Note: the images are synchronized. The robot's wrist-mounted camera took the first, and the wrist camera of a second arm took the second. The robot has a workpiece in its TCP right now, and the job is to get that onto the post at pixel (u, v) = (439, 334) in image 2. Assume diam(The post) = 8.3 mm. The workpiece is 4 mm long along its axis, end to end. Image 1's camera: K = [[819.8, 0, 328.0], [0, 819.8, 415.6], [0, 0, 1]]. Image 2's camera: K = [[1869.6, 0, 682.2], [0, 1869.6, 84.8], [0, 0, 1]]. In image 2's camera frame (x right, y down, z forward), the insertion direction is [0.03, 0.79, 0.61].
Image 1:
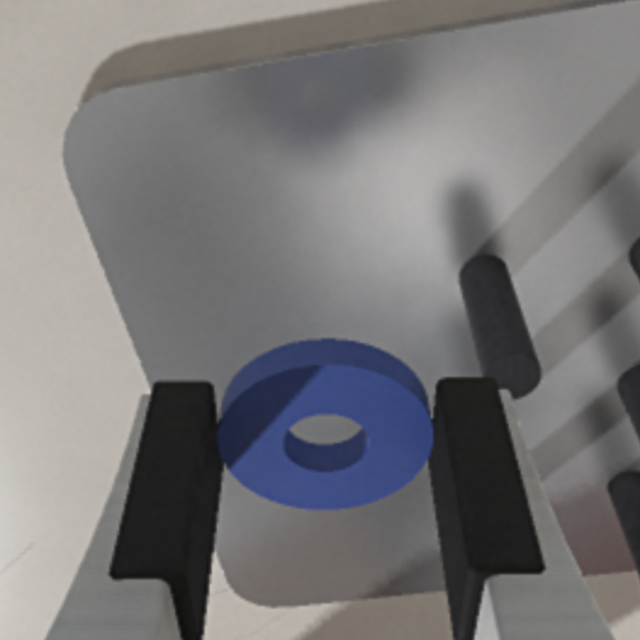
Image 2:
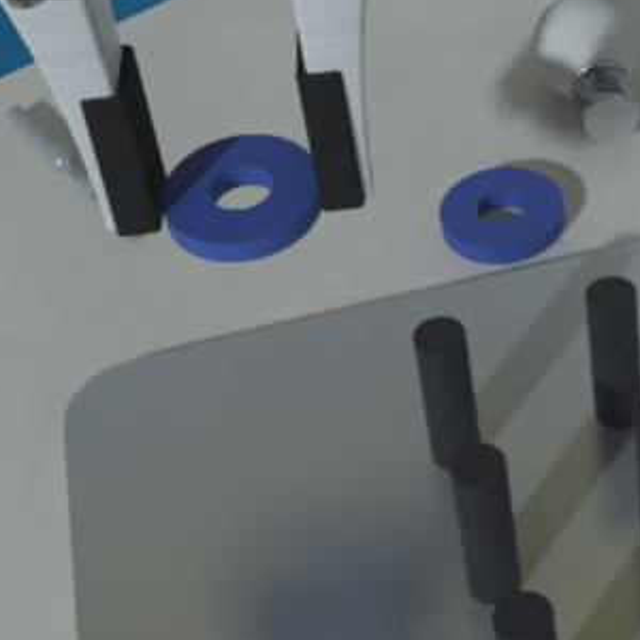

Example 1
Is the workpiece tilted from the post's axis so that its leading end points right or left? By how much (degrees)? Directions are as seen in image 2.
0.0 deg

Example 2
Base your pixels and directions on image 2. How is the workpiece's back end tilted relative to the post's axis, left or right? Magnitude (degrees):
0.0 deg

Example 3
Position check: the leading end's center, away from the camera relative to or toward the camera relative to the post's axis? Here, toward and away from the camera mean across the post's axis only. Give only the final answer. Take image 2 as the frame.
Away

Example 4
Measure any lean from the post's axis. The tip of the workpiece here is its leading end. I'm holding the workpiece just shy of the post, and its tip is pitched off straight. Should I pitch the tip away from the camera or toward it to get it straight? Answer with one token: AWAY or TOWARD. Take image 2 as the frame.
TOWARD
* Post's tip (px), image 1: (512, 377)
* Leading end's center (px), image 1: (325, 416)
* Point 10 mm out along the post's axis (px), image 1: (525, 424)
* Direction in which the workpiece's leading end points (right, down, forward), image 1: [-0.02, -0.72, 0.70]
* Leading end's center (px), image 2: (245, 207)
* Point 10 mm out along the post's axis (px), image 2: (432, 288)
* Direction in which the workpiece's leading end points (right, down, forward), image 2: [0.01, 0.75, 0.66]
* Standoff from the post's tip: 20.9 mm
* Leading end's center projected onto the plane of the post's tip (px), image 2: (268, 305)
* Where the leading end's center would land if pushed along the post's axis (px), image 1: (323, 312)

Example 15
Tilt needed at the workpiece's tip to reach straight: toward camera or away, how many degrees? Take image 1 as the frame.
Away, 4.4°

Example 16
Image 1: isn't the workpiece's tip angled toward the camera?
yes

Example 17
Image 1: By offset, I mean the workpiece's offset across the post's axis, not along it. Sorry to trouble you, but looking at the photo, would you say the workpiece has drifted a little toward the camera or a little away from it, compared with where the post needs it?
toward
